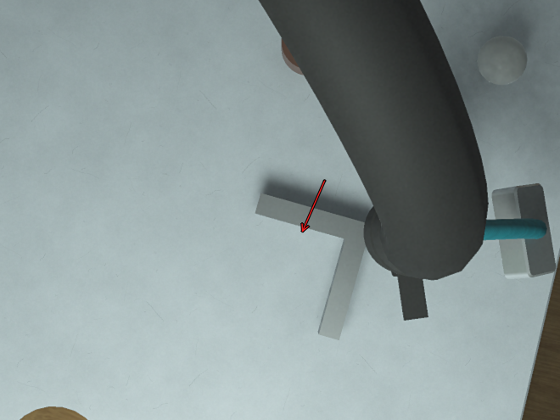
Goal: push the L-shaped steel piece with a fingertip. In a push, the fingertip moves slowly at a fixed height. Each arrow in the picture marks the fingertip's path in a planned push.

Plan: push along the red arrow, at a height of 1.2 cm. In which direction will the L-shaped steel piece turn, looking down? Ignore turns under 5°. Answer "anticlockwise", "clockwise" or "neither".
anticlockwise
